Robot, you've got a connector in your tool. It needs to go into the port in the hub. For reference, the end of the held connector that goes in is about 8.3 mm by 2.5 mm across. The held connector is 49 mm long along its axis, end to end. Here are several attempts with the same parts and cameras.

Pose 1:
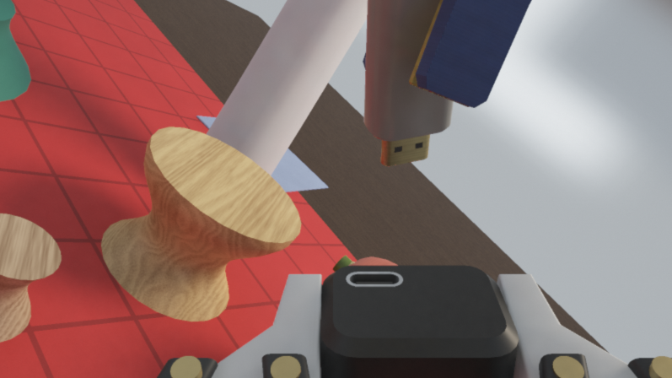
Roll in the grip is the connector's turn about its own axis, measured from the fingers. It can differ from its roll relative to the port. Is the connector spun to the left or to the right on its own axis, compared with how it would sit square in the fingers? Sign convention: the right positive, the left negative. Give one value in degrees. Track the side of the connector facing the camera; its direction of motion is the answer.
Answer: -1
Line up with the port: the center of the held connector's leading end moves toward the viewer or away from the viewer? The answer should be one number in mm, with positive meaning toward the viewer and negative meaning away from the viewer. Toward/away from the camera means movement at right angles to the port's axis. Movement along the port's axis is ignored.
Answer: 1
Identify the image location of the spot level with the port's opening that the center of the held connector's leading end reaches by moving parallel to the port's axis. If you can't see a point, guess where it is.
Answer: (398, 278)

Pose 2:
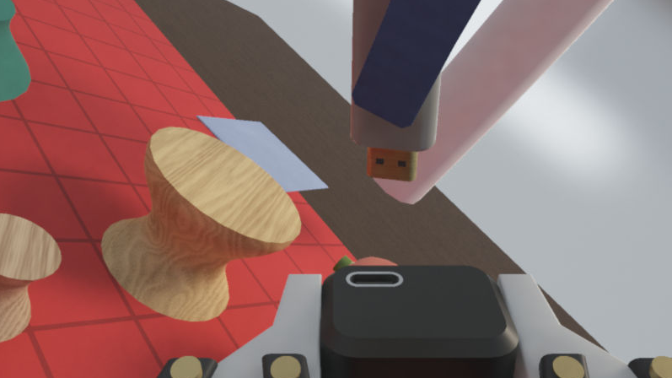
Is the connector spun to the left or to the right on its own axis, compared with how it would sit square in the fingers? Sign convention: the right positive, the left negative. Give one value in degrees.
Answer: 5
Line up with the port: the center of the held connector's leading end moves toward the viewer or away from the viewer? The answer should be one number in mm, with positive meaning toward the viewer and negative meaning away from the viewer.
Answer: 0
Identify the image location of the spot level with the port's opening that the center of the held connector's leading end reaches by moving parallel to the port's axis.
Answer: (387, 279)
